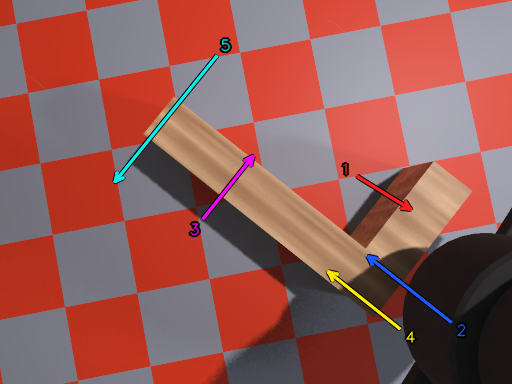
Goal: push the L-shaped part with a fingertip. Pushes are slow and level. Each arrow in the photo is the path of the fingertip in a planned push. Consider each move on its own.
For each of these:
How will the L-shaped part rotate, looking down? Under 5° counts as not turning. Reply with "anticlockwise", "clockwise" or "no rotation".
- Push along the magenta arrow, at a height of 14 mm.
clockwise
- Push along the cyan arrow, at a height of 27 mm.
anticlockwise
